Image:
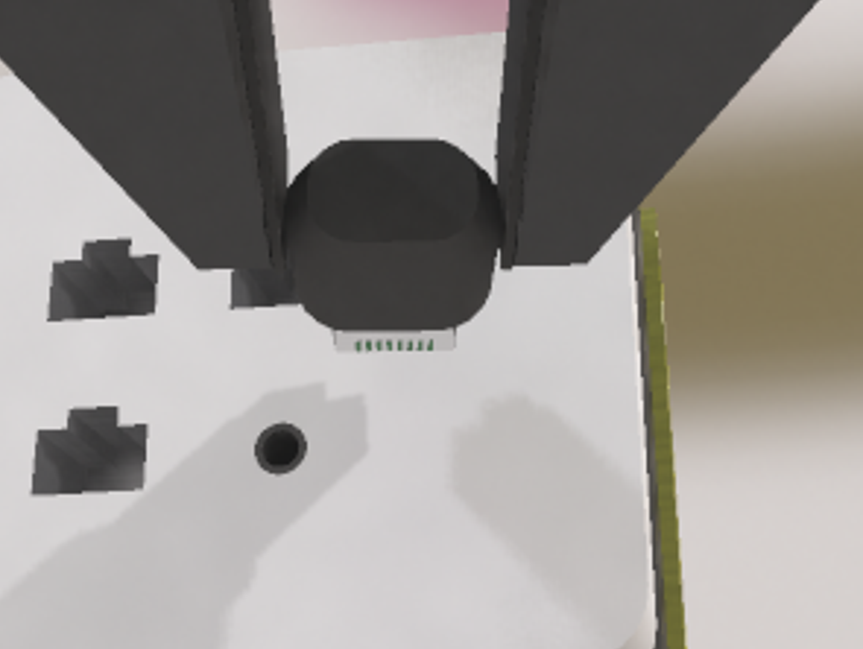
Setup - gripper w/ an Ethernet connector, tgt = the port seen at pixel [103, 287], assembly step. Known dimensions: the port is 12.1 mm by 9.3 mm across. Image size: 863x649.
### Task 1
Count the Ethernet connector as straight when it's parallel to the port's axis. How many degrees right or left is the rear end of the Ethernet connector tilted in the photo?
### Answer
10° right.
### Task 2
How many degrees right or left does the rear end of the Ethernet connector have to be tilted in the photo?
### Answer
10° left.
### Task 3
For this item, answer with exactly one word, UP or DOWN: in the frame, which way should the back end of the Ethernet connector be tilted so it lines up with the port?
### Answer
UP
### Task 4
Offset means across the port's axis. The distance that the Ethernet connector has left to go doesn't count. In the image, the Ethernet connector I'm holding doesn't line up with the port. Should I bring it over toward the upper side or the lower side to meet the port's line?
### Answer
upper
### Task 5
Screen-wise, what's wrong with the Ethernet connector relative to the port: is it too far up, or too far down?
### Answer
It's too far down on the screen.
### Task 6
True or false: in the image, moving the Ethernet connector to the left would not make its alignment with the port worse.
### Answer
True
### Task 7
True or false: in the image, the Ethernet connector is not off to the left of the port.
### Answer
True
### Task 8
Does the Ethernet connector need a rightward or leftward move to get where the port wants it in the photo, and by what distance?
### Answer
Leftward, 34.4 mm
